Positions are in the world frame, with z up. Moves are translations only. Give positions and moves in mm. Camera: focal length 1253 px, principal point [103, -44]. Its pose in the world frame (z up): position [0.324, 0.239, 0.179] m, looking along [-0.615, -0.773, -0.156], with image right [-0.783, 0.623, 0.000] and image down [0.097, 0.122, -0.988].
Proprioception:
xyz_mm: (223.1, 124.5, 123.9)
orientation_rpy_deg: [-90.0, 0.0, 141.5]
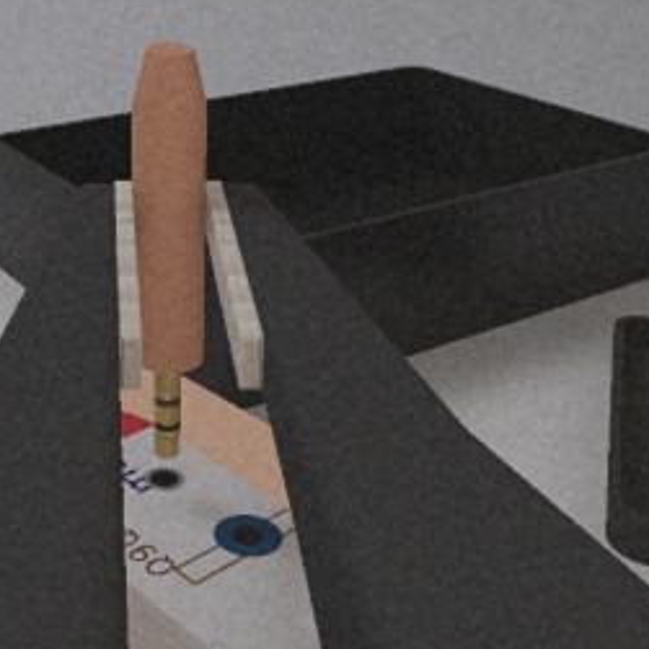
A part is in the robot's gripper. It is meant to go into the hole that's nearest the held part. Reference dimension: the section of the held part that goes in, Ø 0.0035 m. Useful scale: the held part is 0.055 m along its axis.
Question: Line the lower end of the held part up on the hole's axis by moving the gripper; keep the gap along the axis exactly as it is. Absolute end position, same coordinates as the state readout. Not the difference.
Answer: (221.0, 121.7, 123.9)

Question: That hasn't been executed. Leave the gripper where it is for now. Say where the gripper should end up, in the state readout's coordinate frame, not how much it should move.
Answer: (223.1, 124.5, 123.9)
